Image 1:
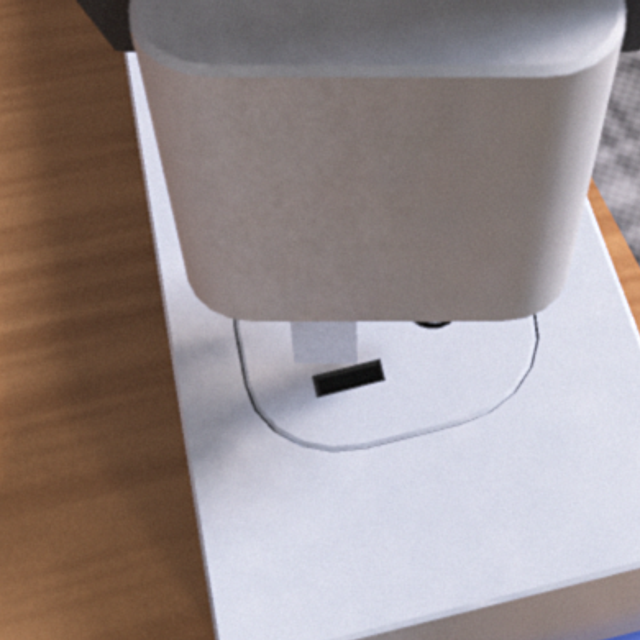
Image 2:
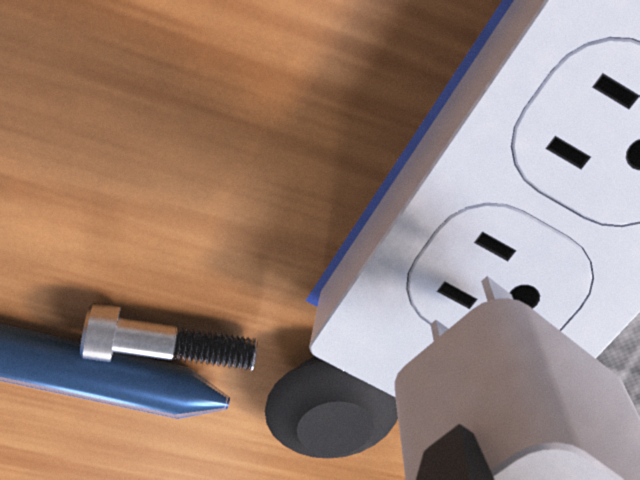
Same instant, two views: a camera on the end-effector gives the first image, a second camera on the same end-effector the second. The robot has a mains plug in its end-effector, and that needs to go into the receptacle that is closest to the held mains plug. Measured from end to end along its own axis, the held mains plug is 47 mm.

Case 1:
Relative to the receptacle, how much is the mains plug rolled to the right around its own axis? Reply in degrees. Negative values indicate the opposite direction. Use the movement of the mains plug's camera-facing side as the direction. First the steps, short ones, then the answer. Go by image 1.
Across its tip, its midline runs from [297, 306] to [457, 306]
Matched to the receptacle, that would run from [299, 320] to [454, 292]
So it's rolled about 12° to the left
Final answer: -12
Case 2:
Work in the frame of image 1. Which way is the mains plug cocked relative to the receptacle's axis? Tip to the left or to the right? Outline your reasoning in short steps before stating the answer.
Tip at [377, 306]
30 mm back along its center line: [377, 102]
If it were straight, that would be at [330, 109]
The difference has a component of 47.1 px to the right
At about 12.19 px/mm, that's 47.1 / 12.19 = 3.9 mm
Its tail end leans asin(3.9 / 30) = 7° that way, so its tip points to the left
Final answer: Left
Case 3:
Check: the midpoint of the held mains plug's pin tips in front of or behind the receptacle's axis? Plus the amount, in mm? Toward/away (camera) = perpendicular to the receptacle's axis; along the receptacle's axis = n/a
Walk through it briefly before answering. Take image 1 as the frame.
Image 1: tip at [377, 306], receptacle at [382, 318]
Image 2: tip at [489, 322], receptacle at [498, 283]
Let g be the gap along the axis, d the offset away from image 1's camera, and s the offset to the right in image 1
s ≈ -0.2 mm
In image 1 it looks 1.4 mm out along the axis: 0.54 g + 0.84 d = 1.4
In image 2 it looks 6.8 mm out along the axis: 0.52 g - 0.61 d + 0.6 s = 6.8
Solving: g = 8.7 mm, d = -3.9 mm
Final answer: In front, 3.9 mm
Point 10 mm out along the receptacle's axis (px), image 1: [370, 267]
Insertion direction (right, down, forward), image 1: [0.13, 0.48, 0.87]
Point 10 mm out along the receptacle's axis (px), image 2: [503, 312]
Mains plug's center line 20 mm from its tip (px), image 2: [512, 399]
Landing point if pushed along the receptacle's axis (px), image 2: [485, 297]
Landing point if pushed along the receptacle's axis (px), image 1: [387, 348]
